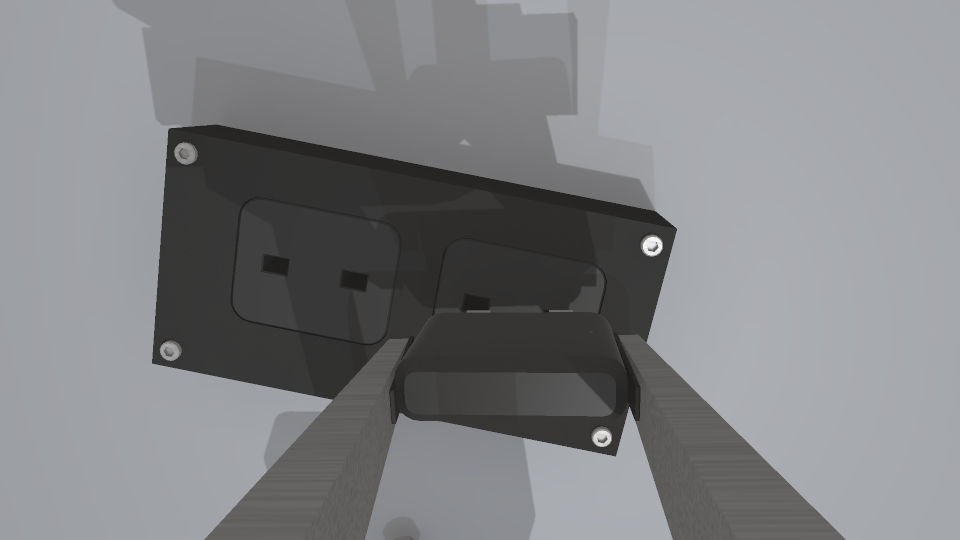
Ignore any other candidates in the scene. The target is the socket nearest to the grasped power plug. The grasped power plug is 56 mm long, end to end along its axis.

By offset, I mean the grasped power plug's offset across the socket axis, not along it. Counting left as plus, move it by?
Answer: 1.1 mm
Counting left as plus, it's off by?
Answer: -1.1 mm
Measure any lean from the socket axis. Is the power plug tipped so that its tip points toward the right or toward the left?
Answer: Its tip points toward the right.
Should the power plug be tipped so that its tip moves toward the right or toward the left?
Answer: Its tip should move toward the left.
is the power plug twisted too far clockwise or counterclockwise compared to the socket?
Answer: counterclockwise
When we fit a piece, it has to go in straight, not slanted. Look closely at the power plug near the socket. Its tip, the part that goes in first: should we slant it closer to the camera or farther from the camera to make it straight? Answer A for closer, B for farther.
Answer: A
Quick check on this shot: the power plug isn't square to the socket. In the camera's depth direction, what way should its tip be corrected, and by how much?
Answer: Toward the camera, 3.3°
